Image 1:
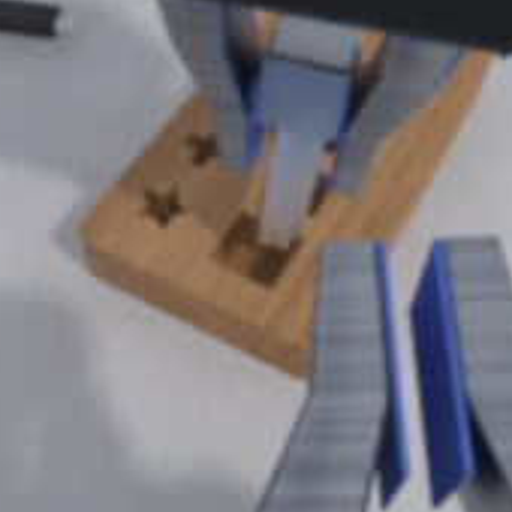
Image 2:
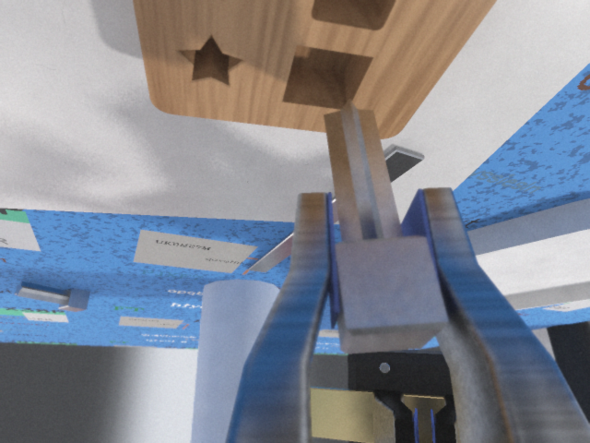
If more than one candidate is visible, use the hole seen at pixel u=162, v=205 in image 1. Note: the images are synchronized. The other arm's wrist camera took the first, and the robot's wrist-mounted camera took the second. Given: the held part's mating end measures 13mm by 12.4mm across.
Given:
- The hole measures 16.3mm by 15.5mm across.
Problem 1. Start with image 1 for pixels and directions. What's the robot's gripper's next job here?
Swing the held part's tail end 4° left and 4° toward the camera, pivoting on its tip. Roll it 15° clockwise, as seen from its tail end. Move the held part 31.2 mm left and 18.9 mm away from the camera. Then slide it straight in.
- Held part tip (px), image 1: [276, 232]
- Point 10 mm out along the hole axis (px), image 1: [160, 181]
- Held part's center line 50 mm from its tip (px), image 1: [309, 72]
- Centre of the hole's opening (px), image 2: [210, 64]
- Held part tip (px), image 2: [347, 118]
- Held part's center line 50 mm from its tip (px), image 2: [382, 300]
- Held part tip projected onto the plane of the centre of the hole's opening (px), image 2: [344, 85]
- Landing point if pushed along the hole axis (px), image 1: [274, 258]
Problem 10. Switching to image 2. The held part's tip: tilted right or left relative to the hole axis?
Left
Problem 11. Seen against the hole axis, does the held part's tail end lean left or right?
Right
